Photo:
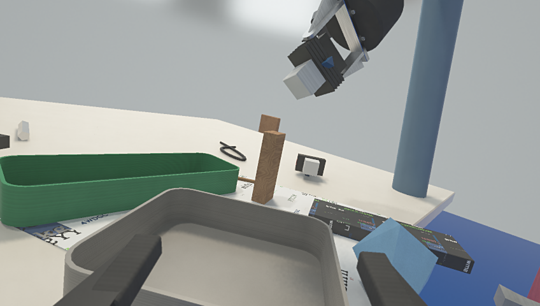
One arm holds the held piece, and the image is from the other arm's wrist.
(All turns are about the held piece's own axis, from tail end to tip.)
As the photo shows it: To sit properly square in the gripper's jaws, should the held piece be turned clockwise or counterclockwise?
Clockwise
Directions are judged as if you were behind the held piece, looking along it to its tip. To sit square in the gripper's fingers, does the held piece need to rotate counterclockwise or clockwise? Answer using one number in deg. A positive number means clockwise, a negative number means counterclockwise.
-16
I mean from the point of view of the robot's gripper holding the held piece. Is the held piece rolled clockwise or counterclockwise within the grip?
Clockwise
